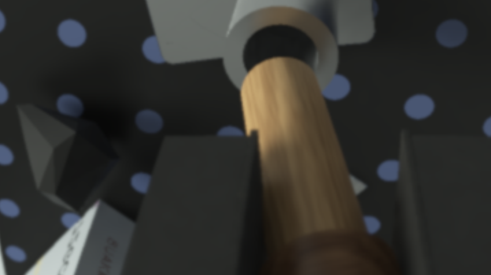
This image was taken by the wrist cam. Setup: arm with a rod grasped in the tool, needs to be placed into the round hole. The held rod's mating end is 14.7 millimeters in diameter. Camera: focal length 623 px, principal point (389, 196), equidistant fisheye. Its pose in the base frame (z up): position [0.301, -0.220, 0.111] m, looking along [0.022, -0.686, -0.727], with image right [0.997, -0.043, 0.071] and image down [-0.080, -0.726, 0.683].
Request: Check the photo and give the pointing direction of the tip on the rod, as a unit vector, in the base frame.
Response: [-0.19, 0.02, -0.98]

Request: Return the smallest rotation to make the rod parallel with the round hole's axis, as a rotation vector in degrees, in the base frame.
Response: [-1, -11, 0]

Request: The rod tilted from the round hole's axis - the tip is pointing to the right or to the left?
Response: left

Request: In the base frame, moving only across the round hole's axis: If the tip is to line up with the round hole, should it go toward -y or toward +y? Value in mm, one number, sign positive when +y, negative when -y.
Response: 3

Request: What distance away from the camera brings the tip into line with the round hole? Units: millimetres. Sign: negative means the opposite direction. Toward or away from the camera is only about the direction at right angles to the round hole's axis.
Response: -3

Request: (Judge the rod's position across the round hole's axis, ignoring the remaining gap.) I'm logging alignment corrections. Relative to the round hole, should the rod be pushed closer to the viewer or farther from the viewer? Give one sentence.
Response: It should be pushed closer to the viewer.

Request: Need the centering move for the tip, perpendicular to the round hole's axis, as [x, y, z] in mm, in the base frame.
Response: [0.0, 3.3, 0.0]

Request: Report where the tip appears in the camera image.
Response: (280, 90)

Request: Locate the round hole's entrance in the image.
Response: (280, 57)

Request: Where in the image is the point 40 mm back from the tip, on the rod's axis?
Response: (318, 245)

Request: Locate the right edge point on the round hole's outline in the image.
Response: (318, 62)

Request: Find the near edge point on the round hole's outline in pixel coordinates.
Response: (284, 24)

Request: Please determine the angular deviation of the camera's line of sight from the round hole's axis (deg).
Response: 31 degrees

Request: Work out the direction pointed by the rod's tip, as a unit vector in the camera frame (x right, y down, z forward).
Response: [-0.26, -0.67, 0.69]

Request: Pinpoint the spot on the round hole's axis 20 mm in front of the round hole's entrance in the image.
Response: (272, 117)

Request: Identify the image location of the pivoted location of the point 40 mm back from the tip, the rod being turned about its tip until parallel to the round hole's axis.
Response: (263, 248)

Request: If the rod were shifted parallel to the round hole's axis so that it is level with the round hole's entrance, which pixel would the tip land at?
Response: (282, 71)

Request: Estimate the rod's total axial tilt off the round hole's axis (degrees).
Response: 11 degrees
